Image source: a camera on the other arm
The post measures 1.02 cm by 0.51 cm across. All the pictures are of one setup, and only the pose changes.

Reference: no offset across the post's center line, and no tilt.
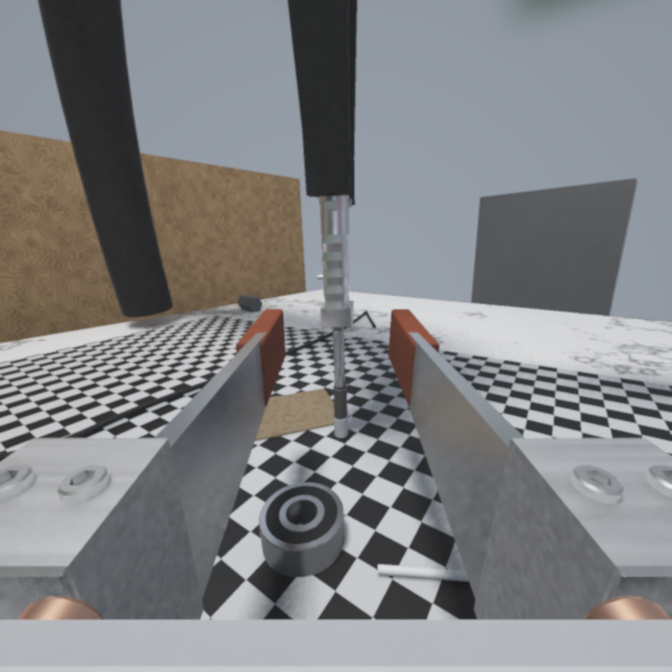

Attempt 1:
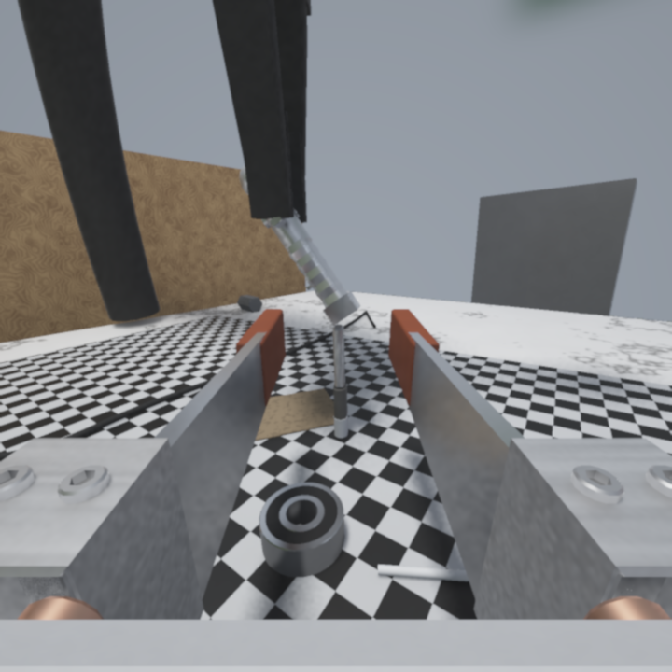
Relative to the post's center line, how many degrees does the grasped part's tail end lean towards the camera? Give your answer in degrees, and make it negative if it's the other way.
-10
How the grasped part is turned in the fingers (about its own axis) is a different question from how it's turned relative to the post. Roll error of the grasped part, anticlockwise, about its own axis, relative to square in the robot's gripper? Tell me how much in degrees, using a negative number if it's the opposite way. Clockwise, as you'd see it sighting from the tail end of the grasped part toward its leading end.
2
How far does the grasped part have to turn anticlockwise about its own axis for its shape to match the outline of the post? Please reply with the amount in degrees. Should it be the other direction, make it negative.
0
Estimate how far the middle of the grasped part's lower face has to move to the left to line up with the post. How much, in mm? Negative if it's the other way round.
4.8
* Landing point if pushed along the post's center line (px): [348, 325]
